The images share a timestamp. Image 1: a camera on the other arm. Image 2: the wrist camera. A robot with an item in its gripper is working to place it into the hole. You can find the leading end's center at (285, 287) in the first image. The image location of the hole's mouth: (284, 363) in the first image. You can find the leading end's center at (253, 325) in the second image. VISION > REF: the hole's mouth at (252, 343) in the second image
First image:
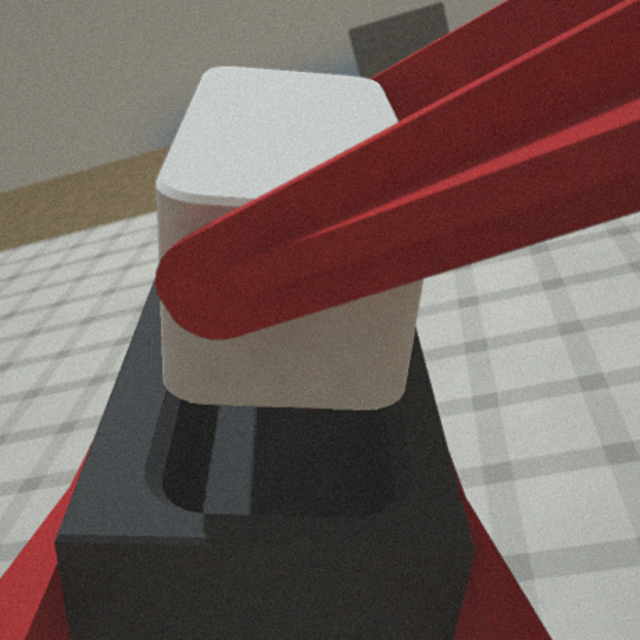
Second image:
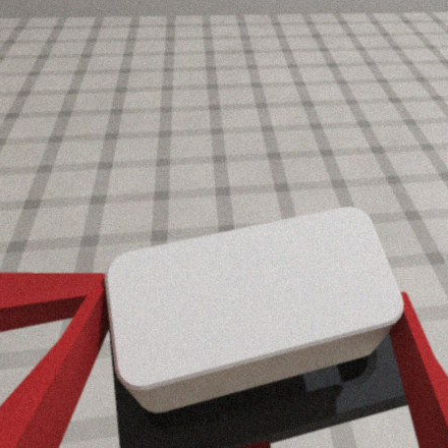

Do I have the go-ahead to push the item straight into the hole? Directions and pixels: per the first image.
Yes. It's lined up and straight, so guide it straight in.

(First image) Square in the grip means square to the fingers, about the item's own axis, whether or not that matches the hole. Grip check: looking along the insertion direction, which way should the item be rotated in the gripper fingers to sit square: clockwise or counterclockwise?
Clockwise

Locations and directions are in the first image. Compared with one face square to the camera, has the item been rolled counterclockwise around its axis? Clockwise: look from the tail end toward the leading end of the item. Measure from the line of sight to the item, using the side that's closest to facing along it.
yes
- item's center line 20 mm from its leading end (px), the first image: (294, 144)
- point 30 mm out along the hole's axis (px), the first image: (295, 164)
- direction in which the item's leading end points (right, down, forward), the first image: [-0.09, 0.86, 0.50]
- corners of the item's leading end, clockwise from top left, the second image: (127, 300), (344, 251), (380, 349), (143, 415)
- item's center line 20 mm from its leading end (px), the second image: (256, 293)
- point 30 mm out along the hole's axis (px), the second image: (256, 298)
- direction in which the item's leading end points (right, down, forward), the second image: [-0.10, 0.51, 0.86]
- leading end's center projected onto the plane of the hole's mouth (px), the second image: (252, 341)
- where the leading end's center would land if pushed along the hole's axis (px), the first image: (281, 363)

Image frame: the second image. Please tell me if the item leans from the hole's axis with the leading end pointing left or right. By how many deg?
0°
